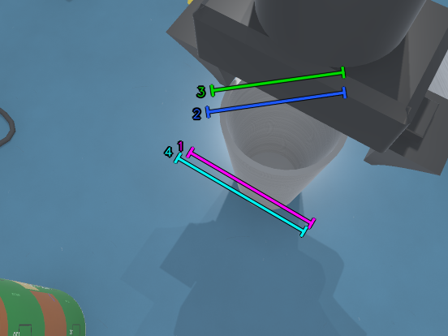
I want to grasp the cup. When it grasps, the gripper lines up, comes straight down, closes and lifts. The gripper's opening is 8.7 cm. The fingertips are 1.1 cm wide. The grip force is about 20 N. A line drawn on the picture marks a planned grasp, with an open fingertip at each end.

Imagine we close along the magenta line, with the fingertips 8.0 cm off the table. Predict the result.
It slips out as the fingers close.
